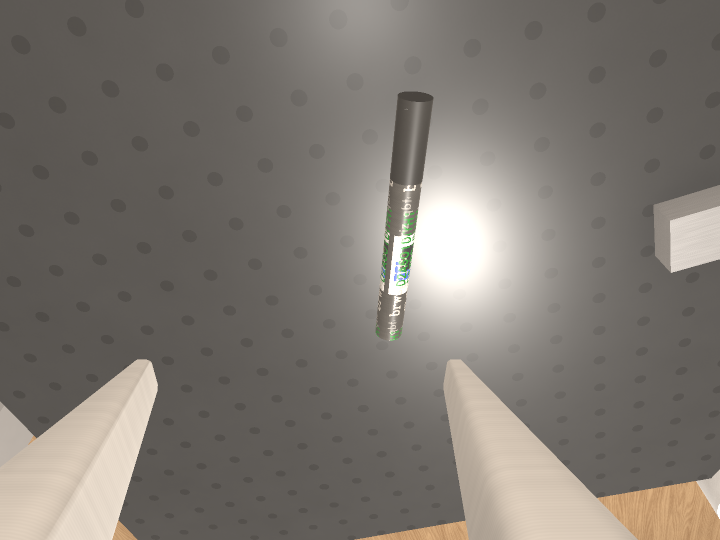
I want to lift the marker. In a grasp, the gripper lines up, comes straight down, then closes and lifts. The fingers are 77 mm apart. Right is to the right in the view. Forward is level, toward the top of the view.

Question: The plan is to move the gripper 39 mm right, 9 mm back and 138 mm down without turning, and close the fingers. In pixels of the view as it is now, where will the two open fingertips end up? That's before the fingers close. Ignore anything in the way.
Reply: (322, 181) and (477, 183)

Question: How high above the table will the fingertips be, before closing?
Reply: 8 mm

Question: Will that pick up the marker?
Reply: Yes
